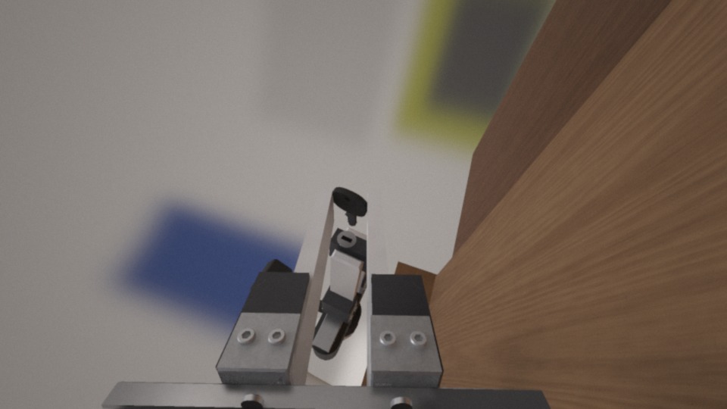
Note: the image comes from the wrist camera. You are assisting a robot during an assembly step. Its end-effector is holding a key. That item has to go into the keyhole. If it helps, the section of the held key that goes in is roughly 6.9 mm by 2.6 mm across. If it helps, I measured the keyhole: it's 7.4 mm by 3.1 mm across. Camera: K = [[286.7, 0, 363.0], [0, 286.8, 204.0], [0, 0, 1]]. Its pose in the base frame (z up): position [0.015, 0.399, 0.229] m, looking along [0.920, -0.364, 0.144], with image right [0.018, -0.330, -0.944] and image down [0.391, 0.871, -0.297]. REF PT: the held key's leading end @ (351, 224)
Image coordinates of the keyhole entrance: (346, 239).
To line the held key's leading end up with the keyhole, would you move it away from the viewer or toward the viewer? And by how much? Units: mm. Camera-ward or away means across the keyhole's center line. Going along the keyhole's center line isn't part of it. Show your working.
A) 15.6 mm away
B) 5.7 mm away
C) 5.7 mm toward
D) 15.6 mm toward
Tip at (351, 224), keyhole at (346, 239)
Gap along the axis ≈ 10.3 mm
Pushed straight in, it lands at (350, 232)
Its miss has a component of 7.3 px away from the viewer
Scale that way ≈ 1.28 px/mm
Offset = 7.3 / 1.28 = 5.7 mm
Answer: C
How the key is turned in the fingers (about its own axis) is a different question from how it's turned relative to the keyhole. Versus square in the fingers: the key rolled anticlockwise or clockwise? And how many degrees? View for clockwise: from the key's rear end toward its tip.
26 degrees clockwise
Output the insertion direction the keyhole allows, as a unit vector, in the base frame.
[0.97, 0.26, 0.05]
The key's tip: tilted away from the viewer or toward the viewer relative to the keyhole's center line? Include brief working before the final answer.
If it were straight, the key would be seen about 33° from end-on
It's seen about 23° from end-on
Its rear end leans 33 - 23 = 10° toward the viewer, so its tip points away from the viewer
Answer: away
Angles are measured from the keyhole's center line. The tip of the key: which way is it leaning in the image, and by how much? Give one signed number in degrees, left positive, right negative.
-5°
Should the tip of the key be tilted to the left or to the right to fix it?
The tip should be tilted to the left.
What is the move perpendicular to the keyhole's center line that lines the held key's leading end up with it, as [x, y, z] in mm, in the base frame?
[-1.5, 5.7, 0.3]
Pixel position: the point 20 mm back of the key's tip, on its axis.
(350, 211)
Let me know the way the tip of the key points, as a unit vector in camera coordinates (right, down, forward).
[-0.01, 0.45, 0.90]
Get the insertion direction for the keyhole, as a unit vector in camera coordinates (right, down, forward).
[-0.11, 0.59, 0.80]
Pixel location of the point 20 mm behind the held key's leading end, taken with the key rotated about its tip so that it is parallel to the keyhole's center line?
(353, 206)
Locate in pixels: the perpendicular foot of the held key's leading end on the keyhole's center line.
(347, 231)
